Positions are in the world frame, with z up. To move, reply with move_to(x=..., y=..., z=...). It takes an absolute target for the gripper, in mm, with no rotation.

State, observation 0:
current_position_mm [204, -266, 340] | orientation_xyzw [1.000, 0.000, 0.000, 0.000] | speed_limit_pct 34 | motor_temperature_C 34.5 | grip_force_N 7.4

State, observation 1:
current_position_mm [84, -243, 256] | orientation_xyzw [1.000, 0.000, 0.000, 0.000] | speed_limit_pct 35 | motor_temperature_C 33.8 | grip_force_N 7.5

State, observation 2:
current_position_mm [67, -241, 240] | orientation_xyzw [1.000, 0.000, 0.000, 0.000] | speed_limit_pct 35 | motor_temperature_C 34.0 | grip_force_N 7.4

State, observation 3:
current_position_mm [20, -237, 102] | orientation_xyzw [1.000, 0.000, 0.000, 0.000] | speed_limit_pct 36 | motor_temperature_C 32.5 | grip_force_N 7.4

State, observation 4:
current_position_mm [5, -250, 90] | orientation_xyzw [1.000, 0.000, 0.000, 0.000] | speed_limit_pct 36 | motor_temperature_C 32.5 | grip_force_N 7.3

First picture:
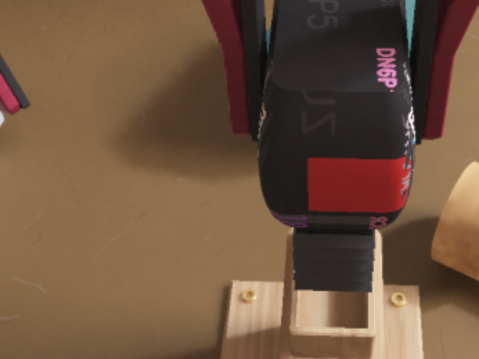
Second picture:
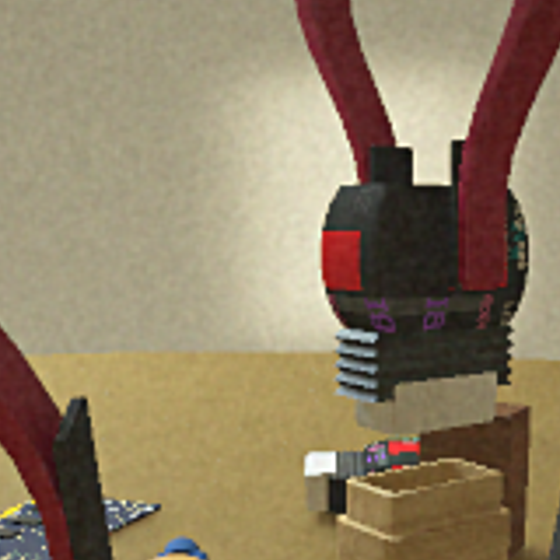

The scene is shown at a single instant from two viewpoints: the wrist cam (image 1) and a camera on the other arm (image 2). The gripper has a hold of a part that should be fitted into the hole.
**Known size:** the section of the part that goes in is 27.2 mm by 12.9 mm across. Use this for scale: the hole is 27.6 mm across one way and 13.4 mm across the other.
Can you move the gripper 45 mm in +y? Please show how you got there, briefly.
Now at [5, -250, 90]
Move by [0, 45, 0]
x: 5 + 0 = 5
y: -250 + 45 = -205
z: 90 + 0 = 90
Final answer: move_to(x=5, y=-205, z=90)
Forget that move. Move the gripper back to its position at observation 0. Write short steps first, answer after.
Now at [5, -250, 90]
Move by [199, -16, 250]
x: 5 + 199 = 204
y: -250 - 16 = -266
z: 90 + 250 = 340
Final answer: move_to(x=204, y=-266, z=340)
